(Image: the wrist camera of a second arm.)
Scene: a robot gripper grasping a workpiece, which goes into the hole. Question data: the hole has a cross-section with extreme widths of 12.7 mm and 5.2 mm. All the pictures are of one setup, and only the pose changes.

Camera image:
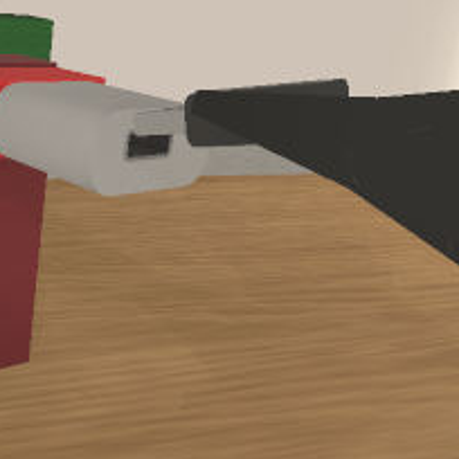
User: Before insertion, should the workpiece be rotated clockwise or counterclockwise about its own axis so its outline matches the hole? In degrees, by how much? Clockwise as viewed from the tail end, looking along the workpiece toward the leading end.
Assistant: 3° clockwise

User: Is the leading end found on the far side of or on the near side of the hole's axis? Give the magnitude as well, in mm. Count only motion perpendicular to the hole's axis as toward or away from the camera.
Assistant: 10.1 mm to the near side

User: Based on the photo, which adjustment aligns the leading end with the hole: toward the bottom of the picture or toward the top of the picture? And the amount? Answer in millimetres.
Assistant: 4.6 mm down

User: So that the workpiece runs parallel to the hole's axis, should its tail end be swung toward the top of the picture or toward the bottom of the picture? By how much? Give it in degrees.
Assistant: 16° down

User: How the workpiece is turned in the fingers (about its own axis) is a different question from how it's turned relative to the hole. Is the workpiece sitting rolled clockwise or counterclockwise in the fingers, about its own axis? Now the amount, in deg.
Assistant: 12° counterclockwise

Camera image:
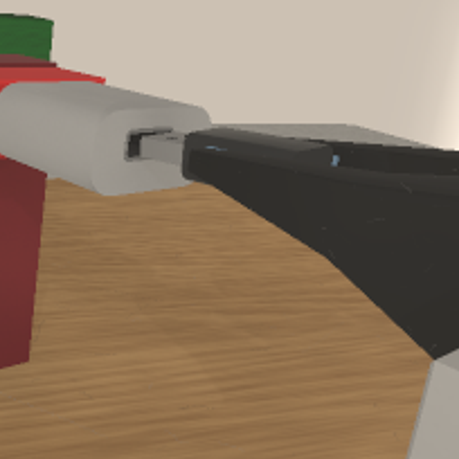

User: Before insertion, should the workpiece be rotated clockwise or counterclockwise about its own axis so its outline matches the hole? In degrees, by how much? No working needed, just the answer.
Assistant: 2° clockwise

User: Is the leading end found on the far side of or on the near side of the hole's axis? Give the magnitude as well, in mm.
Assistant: 2.1 mm to the far side

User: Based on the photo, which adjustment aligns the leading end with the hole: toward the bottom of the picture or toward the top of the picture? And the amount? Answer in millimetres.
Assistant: 0.6 mm down

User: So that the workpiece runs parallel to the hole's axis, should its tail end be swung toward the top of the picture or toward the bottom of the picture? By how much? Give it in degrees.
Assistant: 4° down

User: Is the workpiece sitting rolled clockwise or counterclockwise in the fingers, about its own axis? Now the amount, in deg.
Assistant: 0°

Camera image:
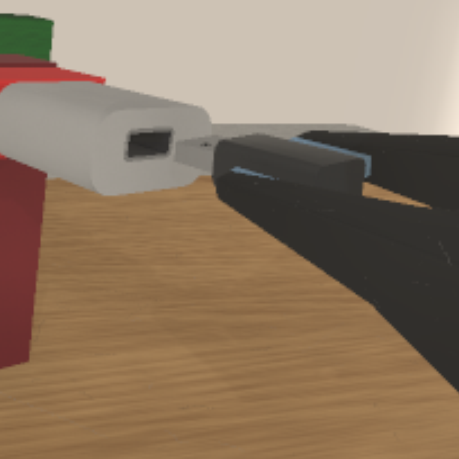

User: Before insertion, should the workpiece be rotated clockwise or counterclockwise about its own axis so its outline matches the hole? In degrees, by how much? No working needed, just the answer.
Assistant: 5° clockwise

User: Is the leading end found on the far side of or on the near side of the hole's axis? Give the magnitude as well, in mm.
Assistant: 8.2 mm to the far side

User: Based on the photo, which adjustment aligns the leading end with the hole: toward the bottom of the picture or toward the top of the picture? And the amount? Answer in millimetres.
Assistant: 2.0 mm down

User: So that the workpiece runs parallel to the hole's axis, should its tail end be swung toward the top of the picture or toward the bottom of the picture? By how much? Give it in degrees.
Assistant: 0°

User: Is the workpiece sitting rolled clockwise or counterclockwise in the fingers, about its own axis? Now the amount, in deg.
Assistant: 11° clockwise

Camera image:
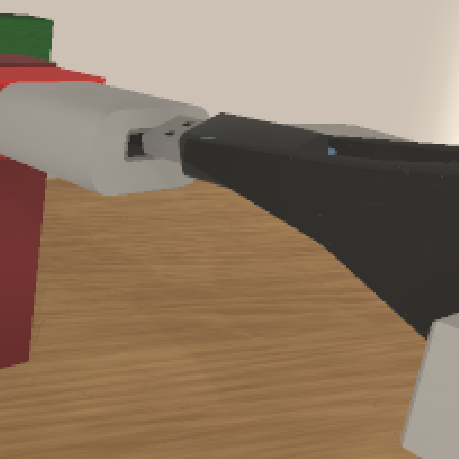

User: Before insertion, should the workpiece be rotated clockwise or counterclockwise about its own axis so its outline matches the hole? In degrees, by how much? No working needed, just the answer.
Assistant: 20° clockwise

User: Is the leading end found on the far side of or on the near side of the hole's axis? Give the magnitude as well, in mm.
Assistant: 2.5 mm to the far side

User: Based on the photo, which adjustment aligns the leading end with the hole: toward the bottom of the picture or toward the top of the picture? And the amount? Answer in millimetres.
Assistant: 2.8 mm down

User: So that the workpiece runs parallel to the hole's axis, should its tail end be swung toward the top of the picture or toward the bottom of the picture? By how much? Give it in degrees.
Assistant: 2° down

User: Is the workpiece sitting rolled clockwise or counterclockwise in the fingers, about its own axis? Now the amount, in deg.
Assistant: 20° counterclockwise
